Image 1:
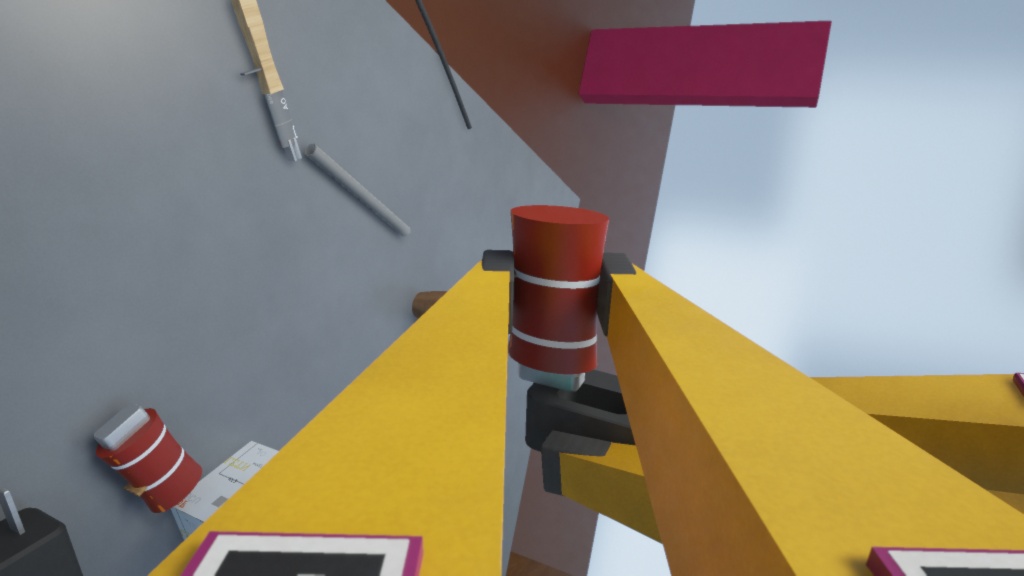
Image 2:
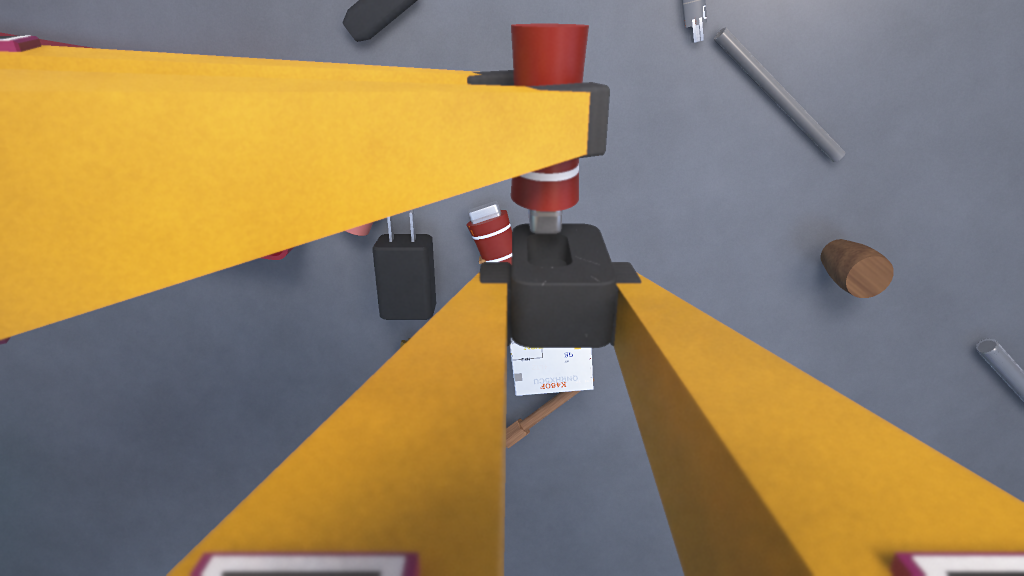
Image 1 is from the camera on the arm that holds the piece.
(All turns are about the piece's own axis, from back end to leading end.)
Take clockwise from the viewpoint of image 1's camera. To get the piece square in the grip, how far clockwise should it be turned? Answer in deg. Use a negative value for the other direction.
-25
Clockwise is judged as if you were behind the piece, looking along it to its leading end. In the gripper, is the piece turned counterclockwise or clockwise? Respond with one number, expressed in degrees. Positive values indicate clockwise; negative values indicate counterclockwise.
25
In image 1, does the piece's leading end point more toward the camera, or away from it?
away
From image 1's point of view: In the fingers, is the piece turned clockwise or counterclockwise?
clockwise
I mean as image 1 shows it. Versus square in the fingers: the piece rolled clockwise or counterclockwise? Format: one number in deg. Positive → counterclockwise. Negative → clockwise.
-25
